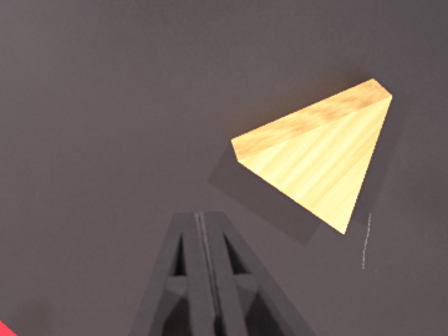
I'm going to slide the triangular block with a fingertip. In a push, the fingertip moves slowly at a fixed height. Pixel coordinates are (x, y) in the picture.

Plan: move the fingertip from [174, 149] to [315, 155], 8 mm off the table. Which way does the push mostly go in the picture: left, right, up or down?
right

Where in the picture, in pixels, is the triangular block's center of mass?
[317, 155]

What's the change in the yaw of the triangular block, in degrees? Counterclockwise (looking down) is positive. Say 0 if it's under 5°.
0
